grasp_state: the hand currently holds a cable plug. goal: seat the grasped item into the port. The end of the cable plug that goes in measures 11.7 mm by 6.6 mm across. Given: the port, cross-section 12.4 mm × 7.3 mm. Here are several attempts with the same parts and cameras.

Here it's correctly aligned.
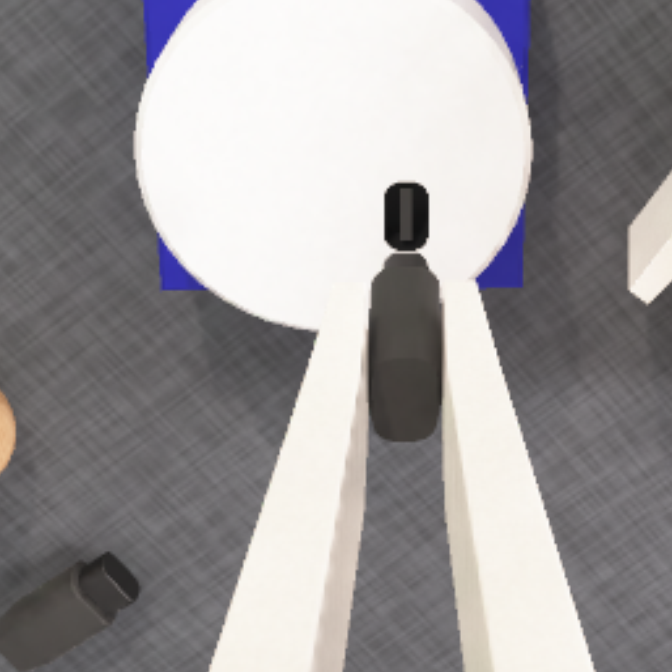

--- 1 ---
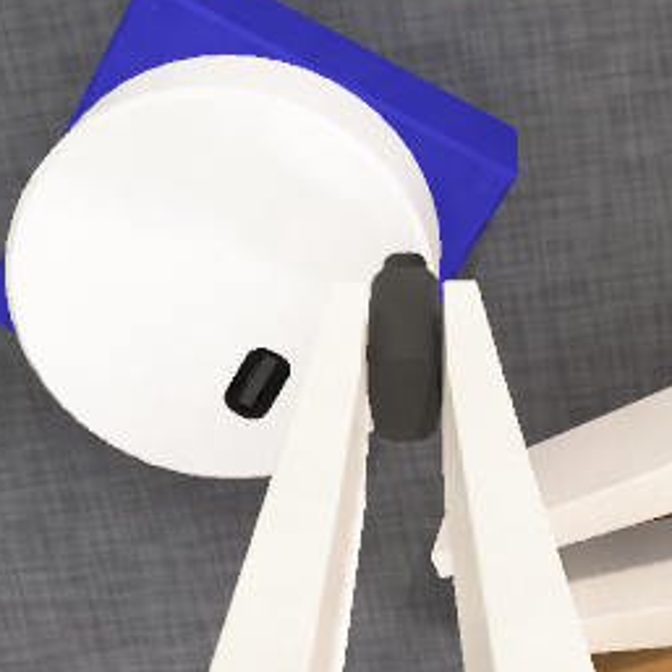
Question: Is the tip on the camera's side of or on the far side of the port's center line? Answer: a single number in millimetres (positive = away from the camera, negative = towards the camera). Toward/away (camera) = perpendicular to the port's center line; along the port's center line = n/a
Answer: -21.6

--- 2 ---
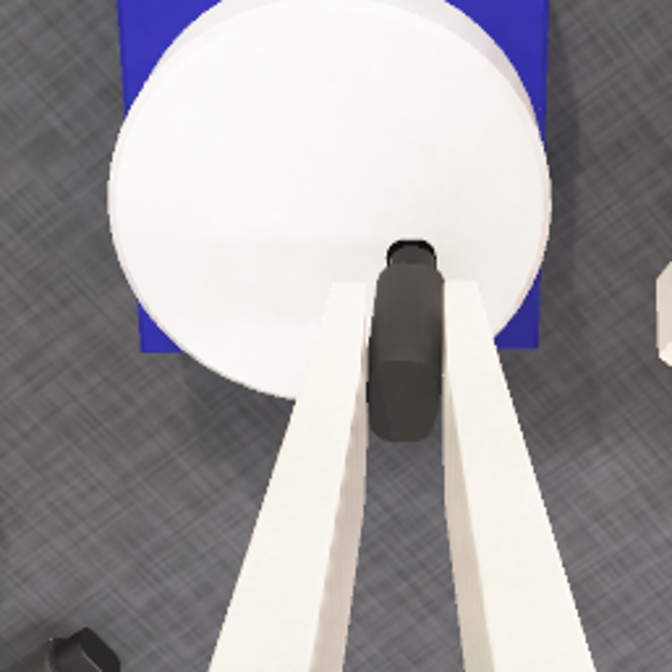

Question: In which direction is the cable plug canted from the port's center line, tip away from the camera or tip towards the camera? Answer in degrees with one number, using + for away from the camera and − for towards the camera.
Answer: -2

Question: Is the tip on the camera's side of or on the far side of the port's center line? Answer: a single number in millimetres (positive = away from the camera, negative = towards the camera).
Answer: 0.1

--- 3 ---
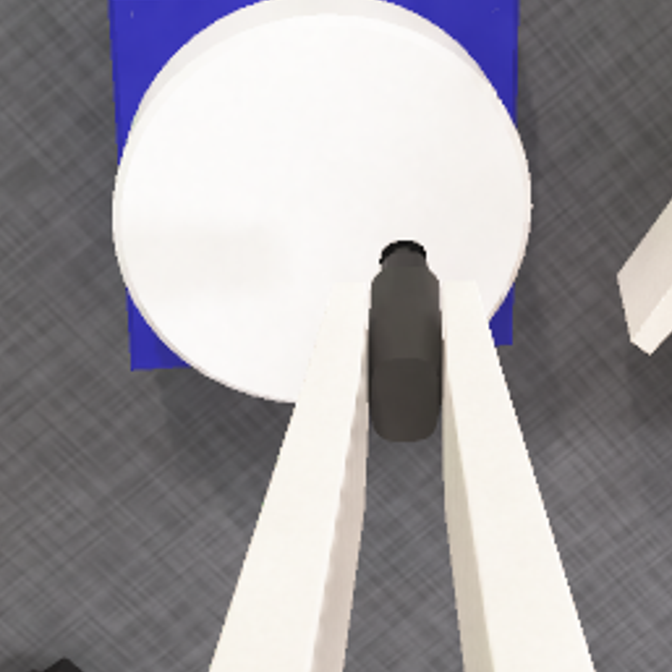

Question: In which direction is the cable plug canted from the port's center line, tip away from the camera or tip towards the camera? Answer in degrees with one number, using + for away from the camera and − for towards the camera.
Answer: -1

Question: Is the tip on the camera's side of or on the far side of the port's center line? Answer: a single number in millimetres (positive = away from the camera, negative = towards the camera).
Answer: -4.5

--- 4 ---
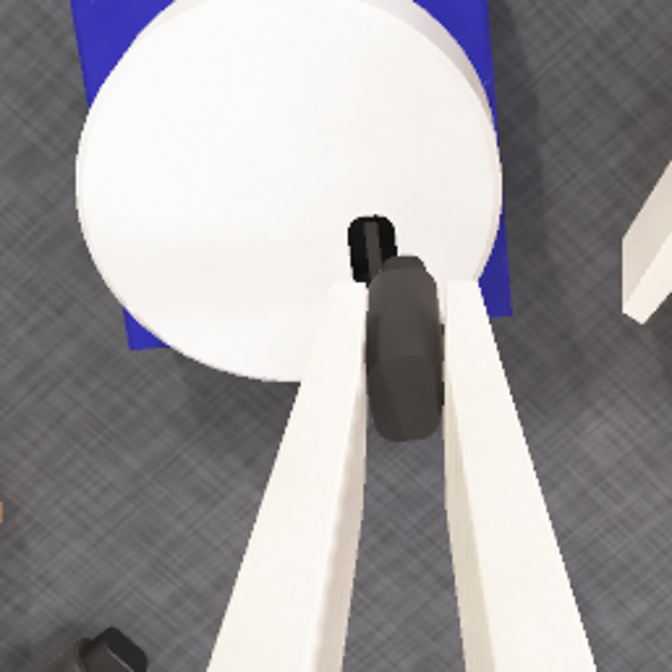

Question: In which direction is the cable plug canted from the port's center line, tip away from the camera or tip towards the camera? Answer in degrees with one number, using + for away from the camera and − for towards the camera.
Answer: 1

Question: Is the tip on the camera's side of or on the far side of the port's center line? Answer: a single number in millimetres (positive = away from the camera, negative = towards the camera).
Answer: 1.5

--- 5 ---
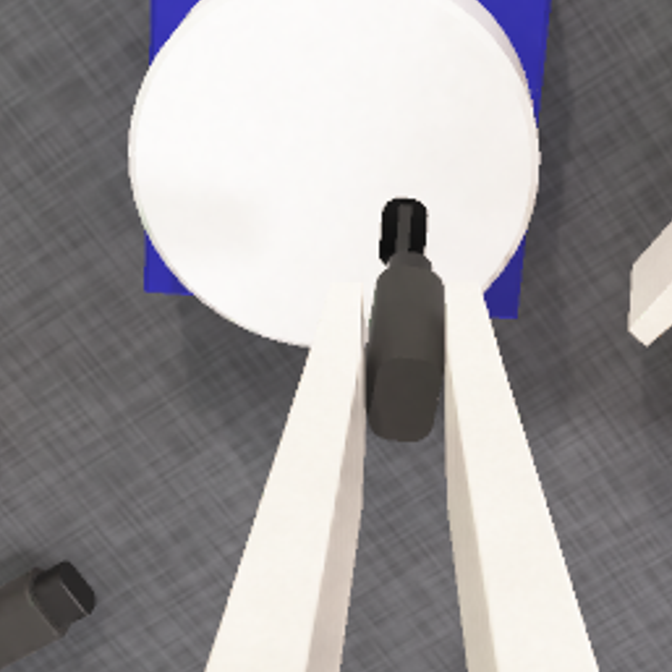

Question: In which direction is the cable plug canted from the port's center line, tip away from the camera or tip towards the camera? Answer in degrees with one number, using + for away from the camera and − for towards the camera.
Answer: -1

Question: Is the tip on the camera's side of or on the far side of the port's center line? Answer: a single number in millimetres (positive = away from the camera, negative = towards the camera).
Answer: 1.1

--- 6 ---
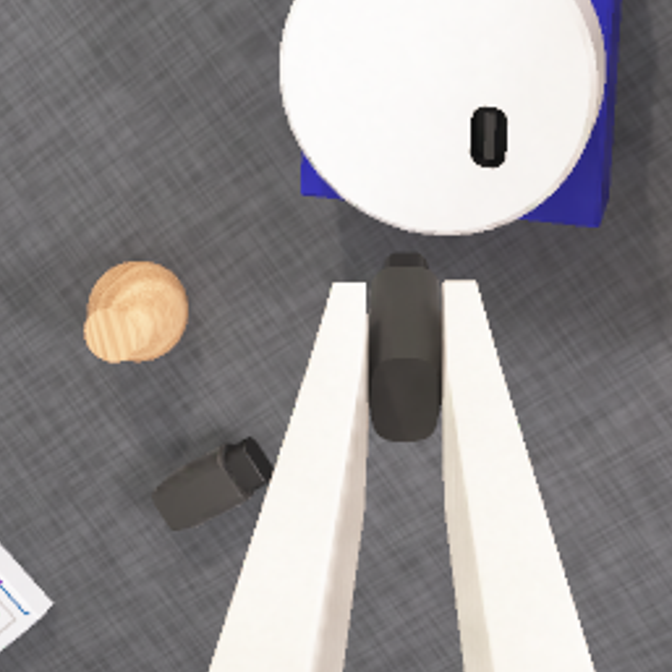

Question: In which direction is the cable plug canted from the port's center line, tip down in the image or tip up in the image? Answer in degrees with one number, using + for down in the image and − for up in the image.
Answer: -6

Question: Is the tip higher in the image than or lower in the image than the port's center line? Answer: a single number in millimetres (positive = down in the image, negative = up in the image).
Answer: 3.8

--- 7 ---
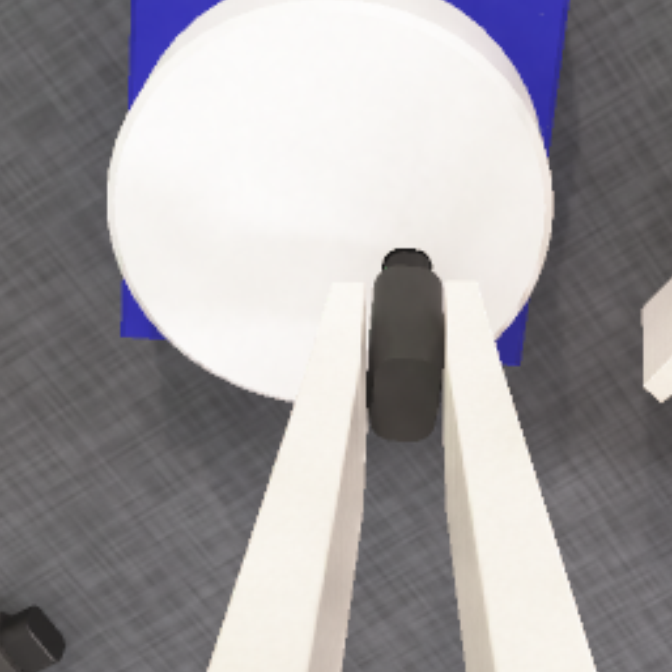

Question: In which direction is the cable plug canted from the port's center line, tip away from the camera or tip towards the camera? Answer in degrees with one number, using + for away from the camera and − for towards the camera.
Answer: 1

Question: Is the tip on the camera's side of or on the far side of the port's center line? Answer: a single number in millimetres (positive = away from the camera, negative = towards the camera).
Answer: 0.0
